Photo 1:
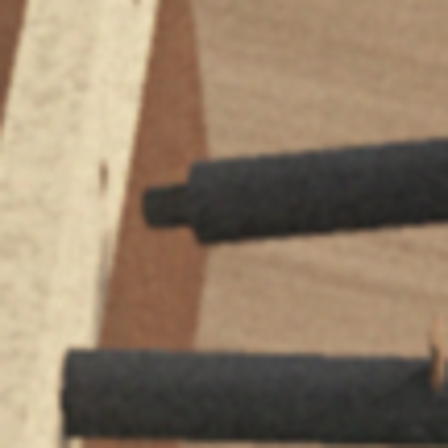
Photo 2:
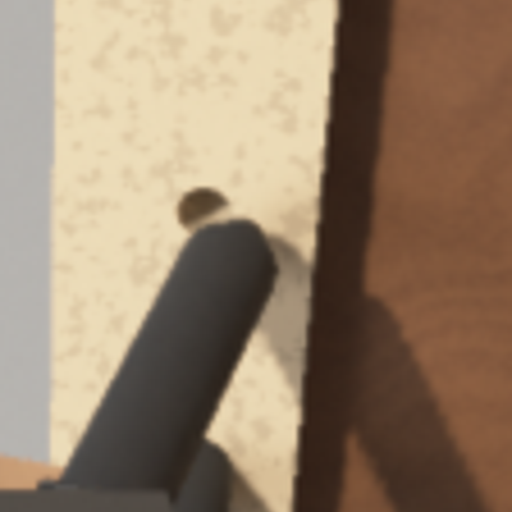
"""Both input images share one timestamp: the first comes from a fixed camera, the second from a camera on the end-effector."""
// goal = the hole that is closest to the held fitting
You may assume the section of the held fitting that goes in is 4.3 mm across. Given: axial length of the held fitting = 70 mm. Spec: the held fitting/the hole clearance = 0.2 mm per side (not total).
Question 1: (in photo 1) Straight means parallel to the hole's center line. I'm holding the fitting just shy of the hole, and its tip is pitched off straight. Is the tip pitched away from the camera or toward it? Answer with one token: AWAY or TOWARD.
AWAY
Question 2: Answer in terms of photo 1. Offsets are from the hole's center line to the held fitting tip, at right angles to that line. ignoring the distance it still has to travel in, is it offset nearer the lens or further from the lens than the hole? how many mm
further from the lens, 2.5 mm
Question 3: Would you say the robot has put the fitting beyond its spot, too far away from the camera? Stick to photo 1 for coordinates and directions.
Yes
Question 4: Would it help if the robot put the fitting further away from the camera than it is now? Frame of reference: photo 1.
No
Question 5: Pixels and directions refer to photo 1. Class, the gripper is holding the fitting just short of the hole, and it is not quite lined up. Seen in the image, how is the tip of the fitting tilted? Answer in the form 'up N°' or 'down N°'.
down 6°
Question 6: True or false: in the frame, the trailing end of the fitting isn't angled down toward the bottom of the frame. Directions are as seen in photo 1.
True
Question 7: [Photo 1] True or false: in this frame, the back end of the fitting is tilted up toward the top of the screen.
True
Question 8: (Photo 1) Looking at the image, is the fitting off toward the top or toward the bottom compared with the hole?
It's off toward the bottom of the image.
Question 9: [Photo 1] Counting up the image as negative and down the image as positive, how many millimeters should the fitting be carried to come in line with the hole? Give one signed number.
-2.4 mm
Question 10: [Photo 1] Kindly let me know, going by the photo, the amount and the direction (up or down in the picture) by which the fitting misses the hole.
Down, 2.4 mm
